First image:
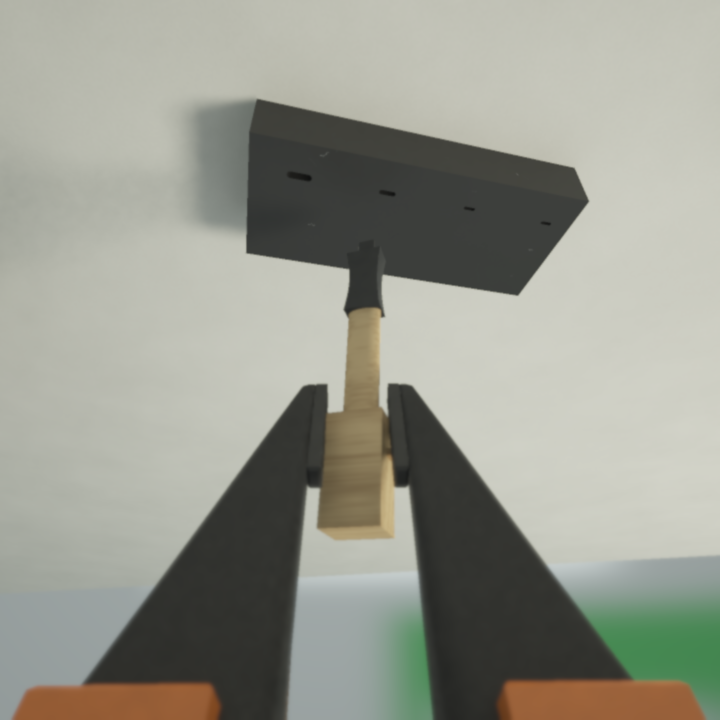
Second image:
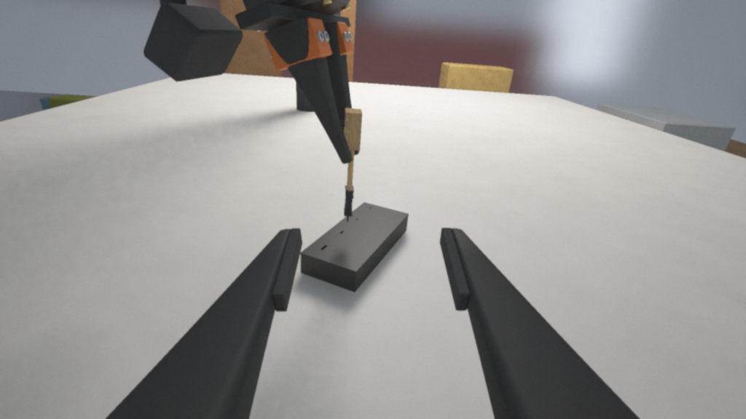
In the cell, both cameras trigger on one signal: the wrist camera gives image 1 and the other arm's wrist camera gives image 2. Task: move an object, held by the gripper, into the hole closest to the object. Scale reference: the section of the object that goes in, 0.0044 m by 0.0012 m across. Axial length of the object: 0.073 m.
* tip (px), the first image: (367, 242)
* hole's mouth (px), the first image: (387, 193)
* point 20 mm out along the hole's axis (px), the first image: (390, 244)
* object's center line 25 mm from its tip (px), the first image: (364, 317)
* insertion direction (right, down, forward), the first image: [-0.01, -0.83, 0.56]
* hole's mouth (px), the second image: (341, 232)
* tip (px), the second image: (347, 220)
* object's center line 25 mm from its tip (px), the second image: (349, 186)
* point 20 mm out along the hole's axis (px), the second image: (342, 206)
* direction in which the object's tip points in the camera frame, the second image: [-0.08, 0.88, 0.47]
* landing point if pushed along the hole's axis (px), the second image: (346, 237)
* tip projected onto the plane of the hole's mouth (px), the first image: (366, 209)

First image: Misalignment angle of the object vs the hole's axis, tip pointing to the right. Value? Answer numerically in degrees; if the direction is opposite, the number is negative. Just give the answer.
2

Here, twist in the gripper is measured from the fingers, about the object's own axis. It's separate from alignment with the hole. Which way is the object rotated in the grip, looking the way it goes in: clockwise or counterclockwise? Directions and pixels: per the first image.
counterclockwise

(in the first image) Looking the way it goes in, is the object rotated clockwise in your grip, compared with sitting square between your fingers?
No

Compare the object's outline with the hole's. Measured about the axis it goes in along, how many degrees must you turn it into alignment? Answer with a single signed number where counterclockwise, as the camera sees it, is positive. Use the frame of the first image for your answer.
-30 degrees

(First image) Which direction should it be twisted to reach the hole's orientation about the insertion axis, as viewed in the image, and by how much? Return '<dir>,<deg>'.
clockwise,30

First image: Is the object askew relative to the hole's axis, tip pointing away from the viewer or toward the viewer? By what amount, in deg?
1 degree toward

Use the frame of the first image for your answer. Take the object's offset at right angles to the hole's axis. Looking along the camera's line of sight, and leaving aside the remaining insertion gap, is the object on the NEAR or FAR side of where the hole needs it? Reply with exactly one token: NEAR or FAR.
FAR

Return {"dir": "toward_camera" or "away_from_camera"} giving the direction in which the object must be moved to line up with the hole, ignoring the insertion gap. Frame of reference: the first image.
{"dir": "toward_camera"}

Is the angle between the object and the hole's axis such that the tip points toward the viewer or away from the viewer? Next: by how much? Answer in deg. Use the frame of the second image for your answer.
2 degrees away

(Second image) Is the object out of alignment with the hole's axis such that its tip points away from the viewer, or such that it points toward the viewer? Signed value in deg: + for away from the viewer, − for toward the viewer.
2

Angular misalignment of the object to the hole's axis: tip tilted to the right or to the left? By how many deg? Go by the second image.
0 degrees
